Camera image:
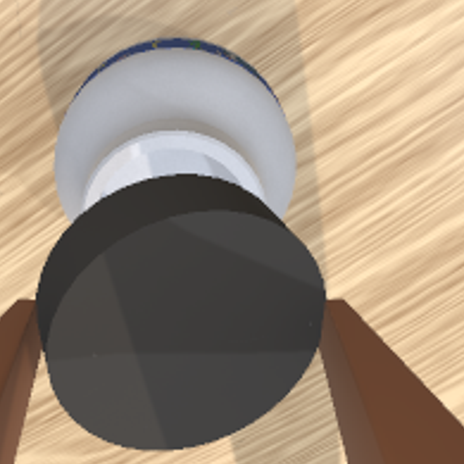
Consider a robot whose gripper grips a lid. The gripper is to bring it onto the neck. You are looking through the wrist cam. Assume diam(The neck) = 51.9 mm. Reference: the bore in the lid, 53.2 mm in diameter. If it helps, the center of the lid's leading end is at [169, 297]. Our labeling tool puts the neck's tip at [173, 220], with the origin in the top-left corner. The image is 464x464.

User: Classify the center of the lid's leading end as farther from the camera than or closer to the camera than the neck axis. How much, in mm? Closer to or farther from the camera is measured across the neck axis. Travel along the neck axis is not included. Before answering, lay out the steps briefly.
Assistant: Leading end at [169, 297], neck at [173, 220]
Gap along the axis ≈ 49.9 mm
Pushed straight on, it lands at [171, 200]
Its miss has a component of 20.7 px closer to the camera
Scale that way ≈ 3.31 px/mm
Offset = 20.7 / 3.31 = 6.3 mm
So: closer, 6.3 mm
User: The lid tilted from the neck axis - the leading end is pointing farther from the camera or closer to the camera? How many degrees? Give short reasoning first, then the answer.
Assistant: Leading end at [169, 297]
10 mm back along its center line: [183, 323]
If it were straight, that would be at [168, 324]
The difference has a component of 0.5 px farther from the camera
At about 4.19 px/mm, that's 0.5 / 4.19 = 0.1 mm
Its rear end leans asin(0.1 / 10) = 1° that way, so its leading end points closer to the camera
So: closer, 1°
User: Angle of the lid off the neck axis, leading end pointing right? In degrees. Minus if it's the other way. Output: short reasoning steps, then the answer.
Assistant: Leading end at [169, 297]
10 mm back along its center line: [183, 323]
If it were straight, that would be at [168, 324]
The difference has a component of 14.7 px right
At about 5.1 px/mm, that's 14.7 / 5.1 = 2.9 mm
Its rear end leans asin(2.9 / 10) = 17° that way, so its leading end points left
So: -17
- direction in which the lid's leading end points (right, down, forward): [-0.29, -0.36, 0.89]
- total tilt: 17°
